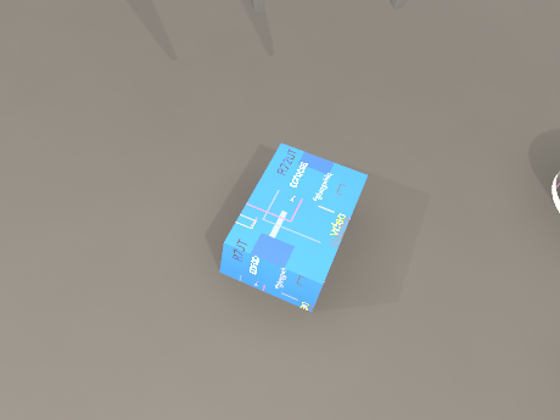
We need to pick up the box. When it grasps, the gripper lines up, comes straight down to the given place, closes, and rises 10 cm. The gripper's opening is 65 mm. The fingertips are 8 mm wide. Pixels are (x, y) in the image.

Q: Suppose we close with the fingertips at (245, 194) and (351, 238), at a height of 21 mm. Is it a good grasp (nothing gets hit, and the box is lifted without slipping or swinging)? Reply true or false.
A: true
